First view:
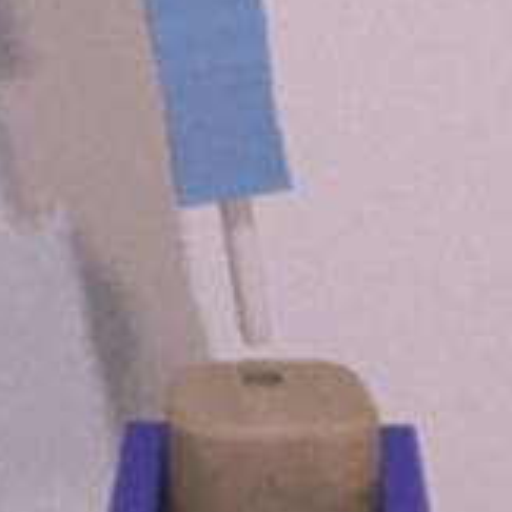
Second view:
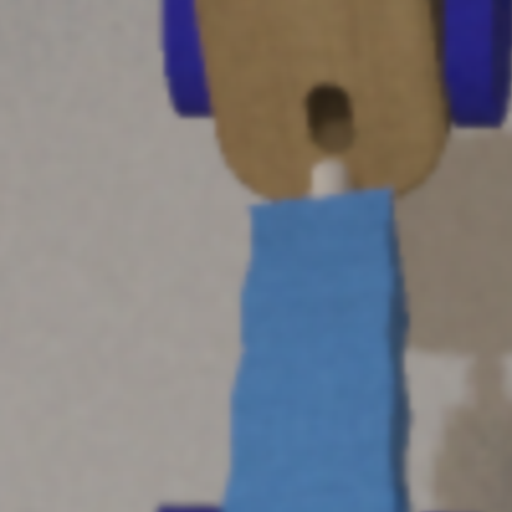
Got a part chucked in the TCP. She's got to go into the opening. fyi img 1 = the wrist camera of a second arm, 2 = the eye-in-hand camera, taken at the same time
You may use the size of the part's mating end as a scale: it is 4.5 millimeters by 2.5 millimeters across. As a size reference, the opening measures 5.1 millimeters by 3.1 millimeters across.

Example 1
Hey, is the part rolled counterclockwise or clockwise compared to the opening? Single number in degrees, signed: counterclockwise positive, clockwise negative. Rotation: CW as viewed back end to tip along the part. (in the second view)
0
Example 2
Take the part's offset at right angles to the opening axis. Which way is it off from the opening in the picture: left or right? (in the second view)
Right
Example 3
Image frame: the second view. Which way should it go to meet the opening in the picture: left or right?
Left
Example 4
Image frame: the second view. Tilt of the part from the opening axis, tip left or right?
Left
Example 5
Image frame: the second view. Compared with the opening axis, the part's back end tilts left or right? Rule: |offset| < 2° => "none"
Right
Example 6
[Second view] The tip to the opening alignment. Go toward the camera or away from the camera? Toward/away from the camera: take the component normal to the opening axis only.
Toward
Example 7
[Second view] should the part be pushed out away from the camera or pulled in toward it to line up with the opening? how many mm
pulled in toward the camera, 4 mm
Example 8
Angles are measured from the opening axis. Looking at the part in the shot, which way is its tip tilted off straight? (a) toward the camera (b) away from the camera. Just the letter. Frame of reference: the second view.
b
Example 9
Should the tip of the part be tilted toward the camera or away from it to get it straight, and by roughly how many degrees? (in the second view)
Toward the camera, 6°
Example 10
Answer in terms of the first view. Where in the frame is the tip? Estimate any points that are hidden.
(257, 339)
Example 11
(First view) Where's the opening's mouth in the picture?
(261, 378)
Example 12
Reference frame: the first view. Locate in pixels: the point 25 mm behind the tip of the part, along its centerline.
(206, 32)
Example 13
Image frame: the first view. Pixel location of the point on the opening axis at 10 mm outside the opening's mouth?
(260, 252)
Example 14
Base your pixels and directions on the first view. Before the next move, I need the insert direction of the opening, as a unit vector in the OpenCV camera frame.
[0.01, 0.99, 0.13]
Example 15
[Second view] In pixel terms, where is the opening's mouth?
(330, 118)
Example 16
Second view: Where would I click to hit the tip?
(332, 186)
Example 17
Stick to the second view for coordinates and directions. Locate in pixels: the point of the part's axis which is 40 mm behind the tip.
(322, 470)
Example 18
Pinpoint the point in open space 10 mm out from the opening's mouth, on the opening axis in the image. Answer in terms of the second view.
(304, 183)
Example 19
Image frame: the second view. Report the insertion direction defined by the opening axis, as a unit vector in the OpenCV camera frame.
[0.14, -0.41, 0.90]
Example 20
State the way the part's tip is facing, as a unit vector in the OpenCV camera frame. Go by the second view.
[-0.01, -0.36, 0.93]
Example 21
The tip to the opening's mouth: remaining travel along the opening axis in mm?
2 mm
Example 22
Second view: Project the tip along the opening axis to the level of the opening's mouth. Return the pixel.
(337, 172)
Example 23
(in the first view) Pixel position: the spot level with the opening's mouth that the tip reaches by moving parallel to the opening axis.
(257, 365)
